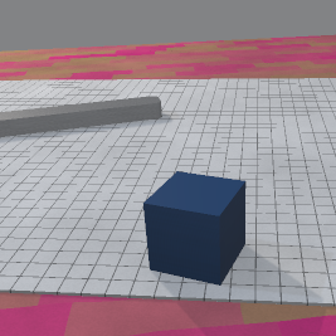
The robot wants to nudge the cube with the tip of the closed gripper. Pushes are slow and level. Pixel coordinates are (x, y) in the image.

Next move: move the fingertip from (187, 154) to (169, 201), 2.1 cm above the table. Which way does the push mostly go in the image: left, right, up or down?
down

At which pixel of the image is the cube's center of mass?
(197, 225)

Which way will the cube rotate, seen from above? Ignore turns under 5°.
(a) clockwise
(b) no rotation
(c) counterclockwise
c
